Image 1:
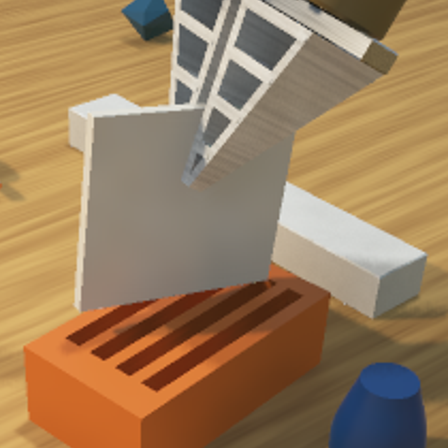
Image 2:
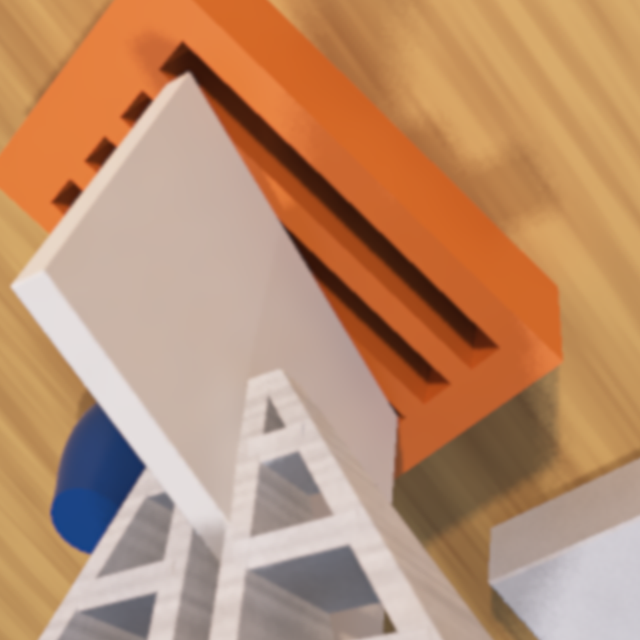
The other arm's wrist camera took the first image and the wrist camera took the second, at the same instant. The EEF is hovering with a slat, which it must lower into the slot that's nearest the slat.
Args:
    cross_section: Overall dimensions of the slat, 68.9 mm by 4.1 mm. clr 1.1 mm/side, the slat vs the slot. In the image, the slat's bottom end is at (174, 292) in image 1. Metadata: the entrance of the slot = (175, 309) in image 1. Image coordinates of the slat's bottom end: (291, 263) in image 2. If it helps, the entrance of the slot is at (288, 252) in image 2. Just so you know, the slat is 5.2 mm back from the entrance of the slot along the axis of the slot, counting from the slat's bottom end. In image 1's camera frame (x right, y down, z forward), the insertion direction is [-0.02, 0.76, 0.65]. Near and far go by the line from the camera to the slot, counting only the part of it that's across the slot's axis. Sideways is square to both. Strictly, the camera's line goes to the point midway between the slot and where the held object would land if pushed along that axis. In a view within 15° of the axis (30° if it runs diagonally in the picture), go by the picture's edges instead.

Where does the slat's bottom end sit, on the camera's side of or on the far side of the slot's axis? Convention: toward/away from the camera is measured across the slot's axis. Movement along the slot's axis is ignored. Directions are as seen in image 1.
Far side

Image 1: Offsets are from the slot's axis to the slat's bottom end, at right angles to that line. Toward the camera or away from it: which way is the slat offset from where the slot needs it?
Away

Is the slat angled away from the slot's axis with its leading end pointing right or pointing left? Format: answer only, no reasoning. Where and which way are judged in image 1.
Left

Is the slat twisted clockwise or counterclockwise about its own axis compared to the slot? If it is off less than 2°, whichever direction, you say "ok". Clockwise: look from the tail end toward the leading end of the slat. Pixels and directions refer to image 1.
Clockwise

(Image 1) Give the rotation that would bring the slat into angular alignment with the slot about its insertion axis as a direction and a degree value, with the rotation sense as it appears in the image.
anticlockwise 19 deg

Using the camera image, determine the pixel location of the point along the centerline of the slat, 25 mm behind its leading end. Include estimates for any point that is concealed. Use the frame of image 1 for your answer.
(184, 220)

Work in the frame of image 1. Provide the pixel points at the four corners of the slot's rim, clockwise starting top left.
(89, 352), (238, 264), (252, 271), (104, 361)

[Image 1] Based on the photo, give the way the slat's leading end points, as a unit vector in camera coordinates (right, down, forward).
[-0.10, 0.81, 0.58]

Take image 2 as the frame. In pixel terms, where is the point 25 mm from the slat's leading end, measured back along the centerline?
(266, 348)

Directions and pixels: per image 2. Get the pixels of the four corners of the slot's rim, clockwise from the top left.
(142, 89), (451, 384), (424, 404), (119, 117)

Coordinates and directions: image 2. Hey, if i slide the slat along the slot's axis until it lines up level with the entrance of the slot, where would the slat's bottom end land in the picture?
(297, 251)

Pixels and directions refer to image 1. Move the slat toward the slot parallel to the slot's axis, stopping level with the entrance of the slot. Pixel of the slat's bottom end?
(174, 306)
